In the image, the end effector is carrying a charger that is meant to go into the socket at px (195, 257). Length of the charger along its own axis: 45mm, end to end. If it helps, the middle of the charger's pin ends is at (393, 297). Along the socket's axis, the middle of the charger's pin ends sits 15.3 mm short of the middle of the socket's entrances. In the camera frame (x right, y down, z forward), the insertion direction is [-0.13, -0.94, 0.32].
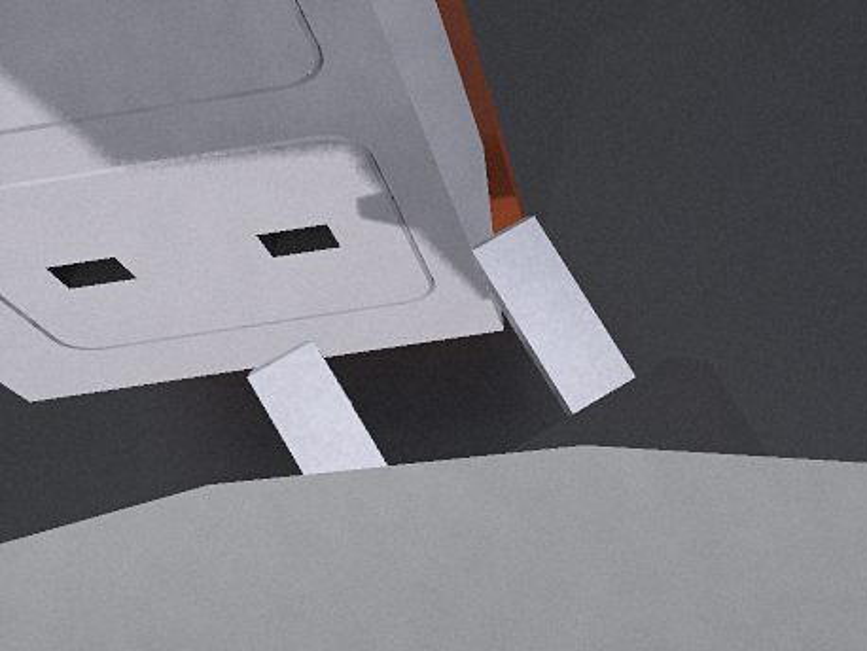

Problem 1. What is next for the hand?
Swing the charger's back end 26 deg left and 4 deg to the near side, pivoting on its tip. Turn it 5 deg counterclockwise, as seen from its back end. Shift the charger 0.018 m left and 0.021 m to the far side. Then push it straight in.

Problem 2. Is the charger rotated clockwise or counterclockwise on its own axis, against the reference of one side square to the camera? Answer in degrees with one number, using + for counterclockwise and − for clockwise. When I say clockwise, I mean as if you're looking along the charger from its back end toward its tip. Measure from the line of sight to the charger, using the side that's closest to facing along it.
-3
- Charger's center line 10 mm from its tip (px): (451, 392)
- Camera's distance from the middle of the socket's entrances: 13.7 cm
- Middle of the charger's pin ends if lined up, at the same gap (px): (198, 394)
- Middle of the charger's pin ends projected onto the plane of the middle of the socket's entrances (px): (381, 147)
